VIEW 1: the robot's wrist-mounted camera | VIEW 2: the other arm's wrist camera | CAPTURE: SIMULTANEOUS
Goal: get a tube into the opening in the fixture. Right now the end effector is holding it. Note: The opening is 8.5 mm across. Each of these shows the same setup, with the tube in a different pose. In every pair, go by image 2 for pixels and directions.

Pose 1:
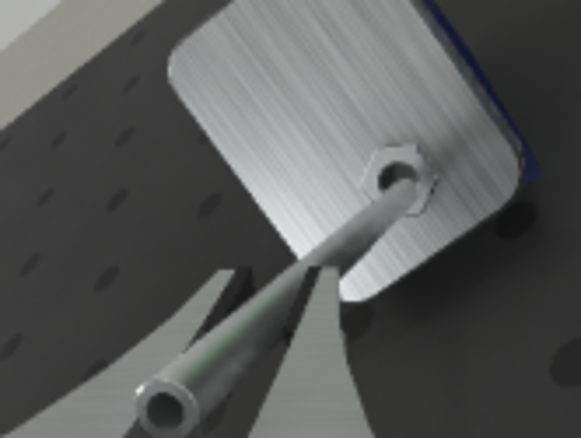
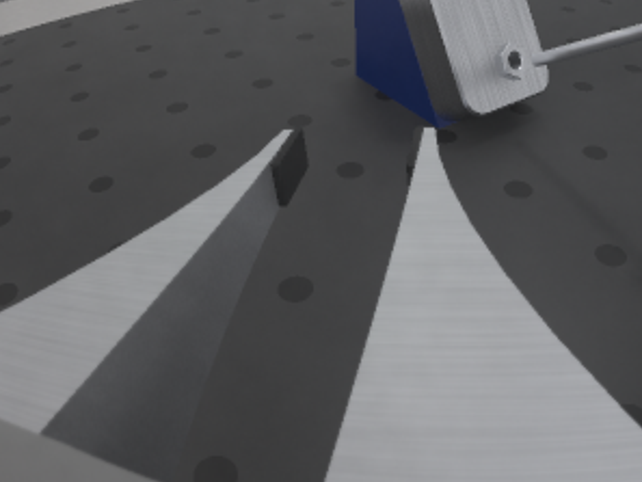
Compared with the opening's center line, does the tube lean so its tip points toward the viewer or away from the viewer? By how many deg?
Away, 4 degrees
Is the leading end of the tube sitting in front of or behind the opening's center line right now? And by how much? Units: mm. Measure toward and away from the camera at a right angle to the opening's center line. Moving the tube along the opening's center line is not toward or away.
Behind, 1.9 mm
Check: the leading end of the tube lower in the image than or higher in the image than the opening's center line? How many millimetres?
Lower, 2.5 mm
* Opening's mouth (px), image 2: (515, 60)

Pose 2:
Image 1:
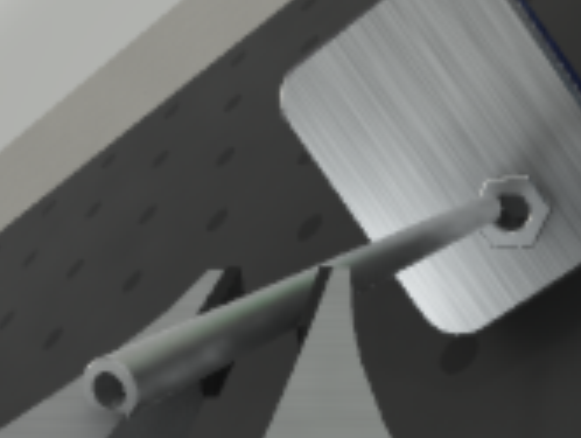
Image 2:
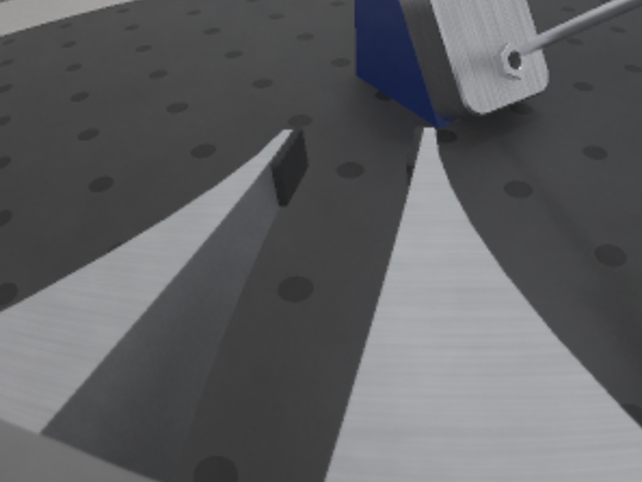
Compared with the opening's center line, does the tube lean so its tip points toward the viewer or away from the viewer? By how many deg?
Away, 8 degrees
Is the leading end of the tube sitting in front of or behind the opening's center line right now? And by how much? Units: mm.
In front, 2.1 mm
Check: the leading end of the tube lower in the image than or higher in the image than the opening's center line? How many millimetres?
Higher, 4.1 mm
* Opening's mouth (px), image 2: (515, 60)

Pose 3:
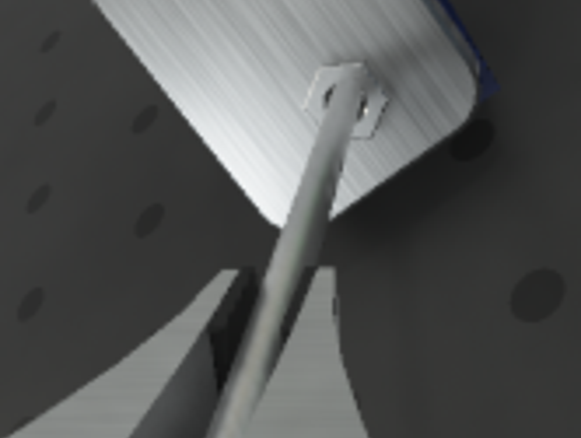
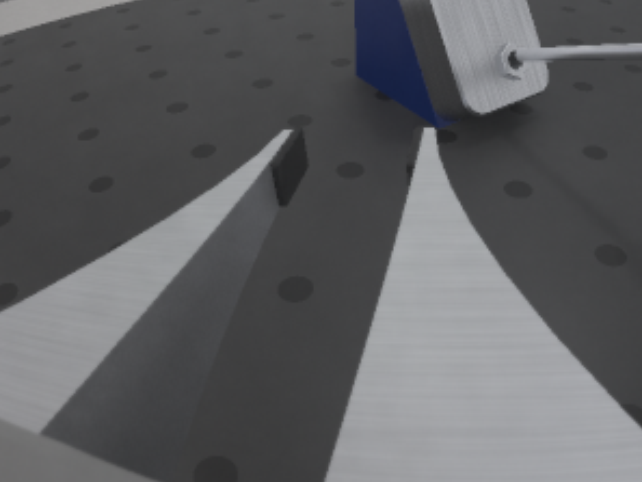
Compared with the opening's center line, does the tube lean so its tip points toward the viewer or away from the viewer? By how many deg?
Away, 5 degrees
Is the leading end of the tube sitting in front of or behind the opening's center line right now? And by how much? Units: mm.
Behind, 2.4 mm
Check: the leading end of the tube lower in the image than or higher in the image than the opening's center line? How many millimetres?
Higher, 1.8 mm
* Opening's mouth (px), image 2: (515, 60)

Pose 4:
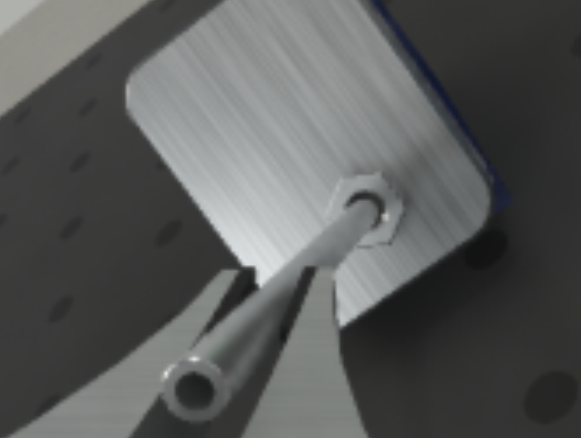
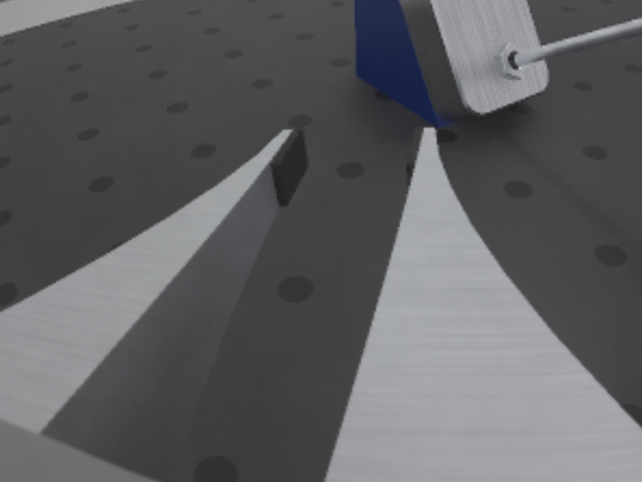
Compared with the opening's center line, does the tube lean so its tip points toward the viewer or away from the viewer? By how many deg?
0 degrees
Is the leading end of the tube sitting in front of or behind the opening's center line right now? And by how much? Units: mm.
0.0 mm
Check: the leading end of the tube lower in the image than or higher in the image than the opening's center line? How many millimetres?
0.0 mm
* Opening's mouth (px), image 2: (515, 60)

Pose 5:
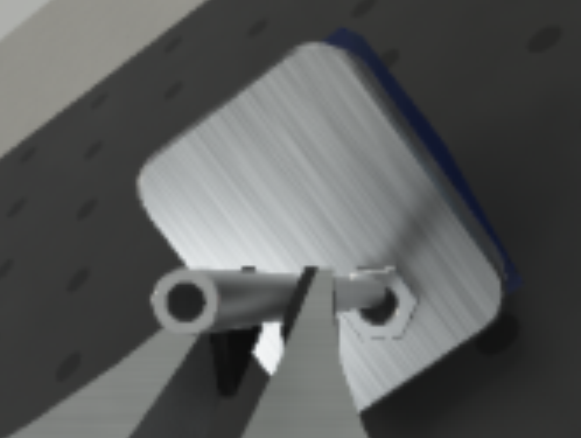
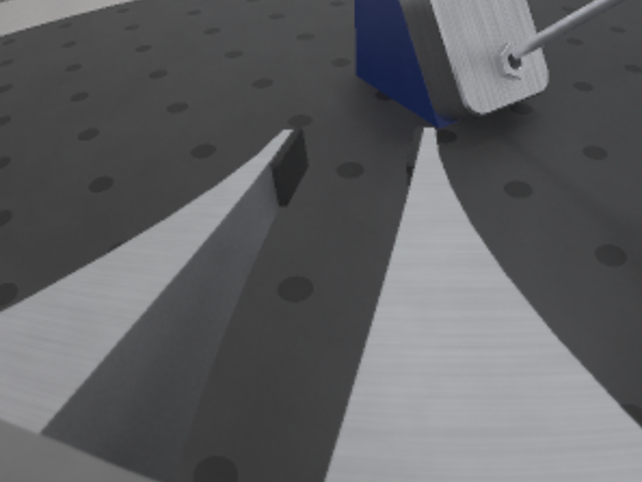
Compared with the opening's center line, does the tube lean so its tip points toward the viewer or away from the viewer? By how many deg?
Toward, 6 degrees
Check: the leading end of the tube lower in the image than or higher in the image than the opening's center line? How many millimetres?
Higher, 3.2 mm
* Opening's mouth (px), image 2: (515, 60)

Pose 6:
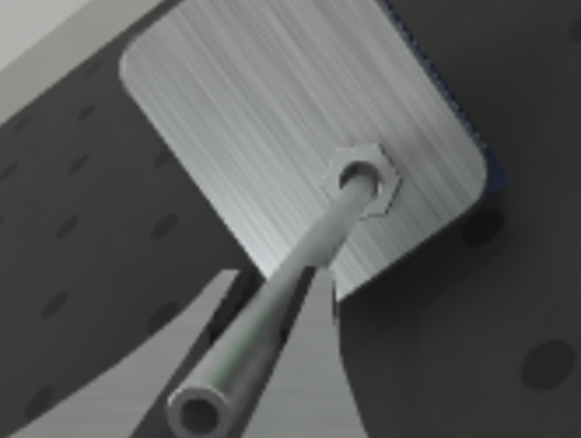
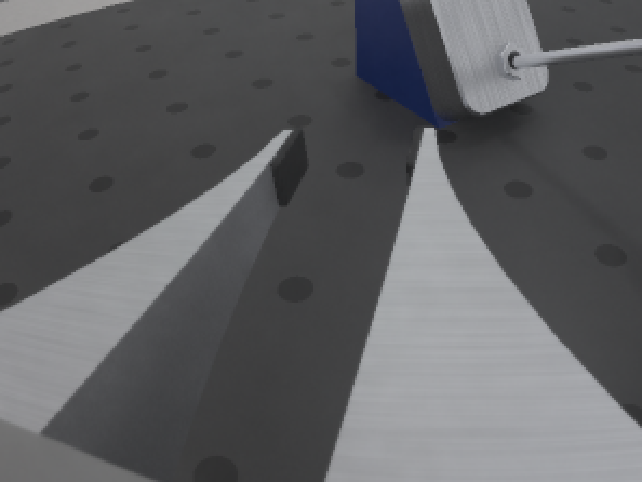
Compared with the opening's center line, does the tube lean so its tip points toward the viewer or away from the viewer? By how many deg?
Away, 3 degrees
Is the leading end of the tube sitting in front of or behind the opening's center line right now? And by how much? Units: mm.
In front, 0.6 mm
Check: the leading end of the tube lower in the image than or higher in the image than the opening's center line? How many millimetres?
Lower, 1.2 mm
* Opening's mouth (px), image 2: (515, 60)
